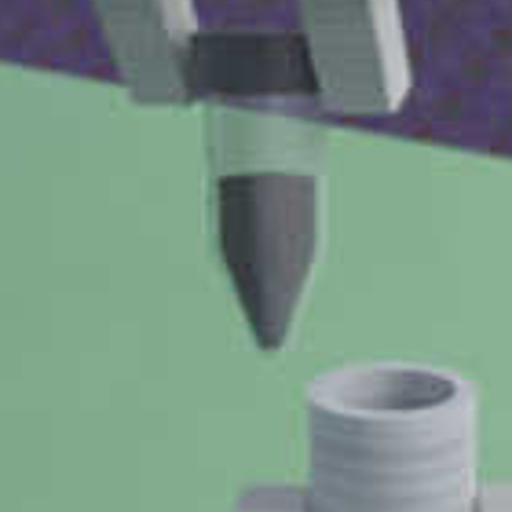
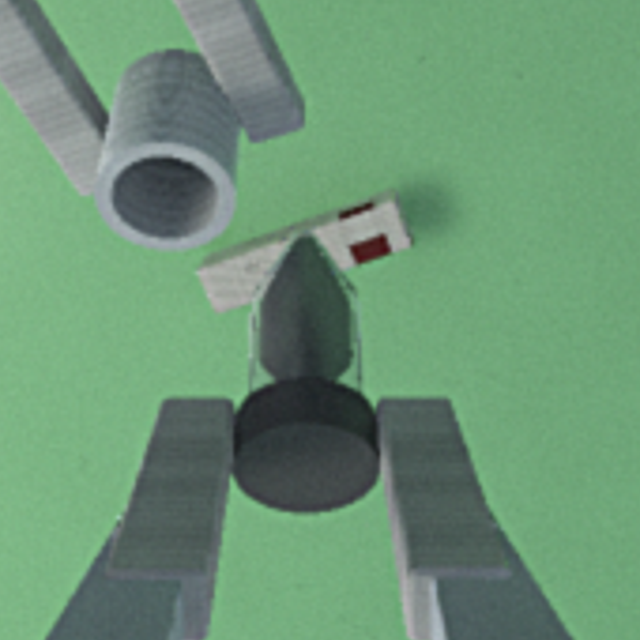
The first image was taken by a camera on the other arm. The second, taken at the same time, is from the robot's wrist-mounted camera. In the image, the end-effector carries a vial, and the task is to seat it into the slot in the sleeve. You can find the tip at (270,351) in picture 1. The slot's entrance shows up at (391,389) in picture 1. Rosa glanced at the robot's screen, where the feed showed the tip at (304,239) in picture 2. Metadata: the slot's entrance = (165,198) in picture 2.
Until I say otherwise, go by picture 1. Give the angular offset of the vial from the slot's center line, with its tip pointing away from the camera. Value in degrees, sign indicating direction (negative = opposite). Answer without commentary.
0
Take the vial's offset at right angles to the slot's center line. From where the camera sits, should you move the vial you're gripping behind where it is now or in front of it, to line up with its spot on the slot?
In front
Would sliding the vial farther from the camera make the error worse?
Yes
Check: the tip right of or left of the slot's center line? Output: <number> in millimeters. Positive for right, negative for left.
-15.2
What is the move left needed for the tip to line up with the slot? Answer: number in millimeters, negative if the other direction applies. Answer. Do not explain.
-15.2
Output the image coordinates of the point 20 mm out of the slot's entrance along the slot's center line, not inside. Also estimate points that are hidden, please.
(391,225)
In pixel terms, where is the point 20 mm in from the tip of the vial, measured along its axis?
(267,203)
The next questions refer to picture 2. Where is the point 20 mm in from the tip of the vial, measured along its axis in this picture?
(305,338)
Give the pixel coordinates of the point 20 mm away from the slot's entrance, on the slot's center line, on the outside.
(152,297)
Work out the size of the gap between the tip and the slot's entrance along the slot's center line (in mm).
0.2
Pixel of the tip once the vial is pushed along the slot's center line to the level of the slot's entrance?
(304,238)
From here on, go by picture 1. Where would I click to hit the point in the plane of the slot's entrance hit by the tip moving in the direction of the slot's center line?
(270,353)
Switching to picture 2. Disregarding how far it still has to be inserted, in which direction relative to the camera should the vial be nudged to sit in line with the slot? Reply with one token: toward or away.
toward
